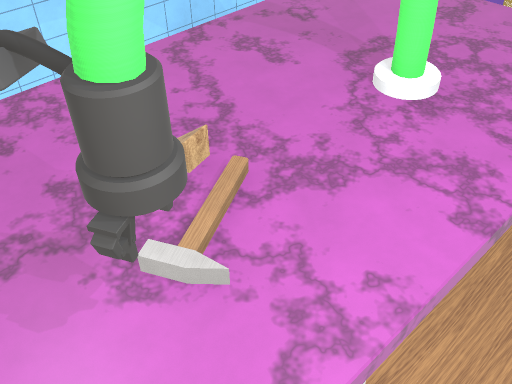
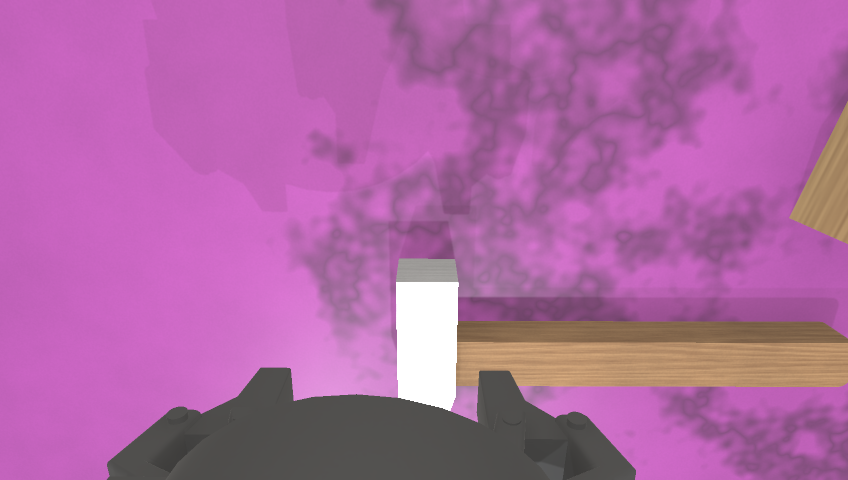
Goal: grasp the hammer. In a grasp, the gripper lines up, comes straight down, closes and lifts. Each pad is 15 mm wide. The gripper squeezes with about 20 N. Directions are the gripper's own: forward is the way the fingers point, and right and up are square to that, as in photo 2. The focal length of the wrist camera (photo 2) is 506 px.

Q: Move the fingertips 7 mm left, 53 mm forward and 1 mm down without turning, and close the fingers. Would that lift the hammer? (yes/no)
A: no

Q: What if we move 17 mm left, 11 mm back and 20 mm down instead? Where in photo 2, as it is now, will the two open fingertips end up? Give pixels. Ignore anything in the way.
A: [227, 475] and [417, 478]

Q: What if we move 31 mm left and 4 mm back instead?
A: [176, 397] and [366, 399]
